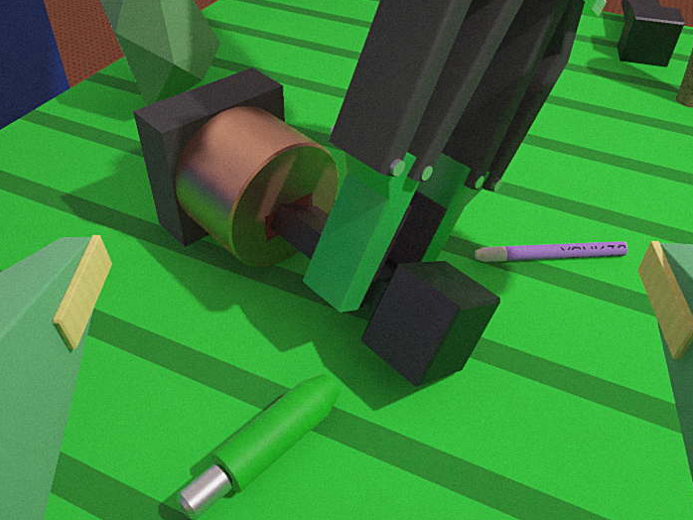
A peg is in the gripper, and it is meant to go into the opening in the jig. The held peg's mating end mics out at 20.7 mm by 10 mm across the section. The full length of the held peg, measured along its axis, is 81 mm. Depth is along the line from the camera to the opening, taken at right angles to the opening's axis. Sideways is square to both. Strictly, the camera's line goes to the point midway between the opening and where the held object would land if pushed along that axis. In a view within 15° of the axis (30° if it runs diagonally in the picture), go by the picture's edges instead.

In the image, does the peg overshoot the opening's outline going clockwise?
Yes.
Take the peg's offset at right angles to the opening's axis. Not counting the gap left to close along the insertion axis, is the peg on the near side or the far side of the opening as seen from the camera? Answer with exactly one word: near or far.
far
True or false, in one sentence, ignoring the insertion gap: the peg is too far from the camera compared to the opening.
True, it is too far from the camera.
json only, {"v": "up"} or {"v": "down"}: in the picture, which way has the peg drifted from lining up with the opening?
{"v": "up"}
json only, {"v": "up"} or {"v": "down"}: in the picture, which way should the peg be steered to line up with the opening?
{"v": "down"}
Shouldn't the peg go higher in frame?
No
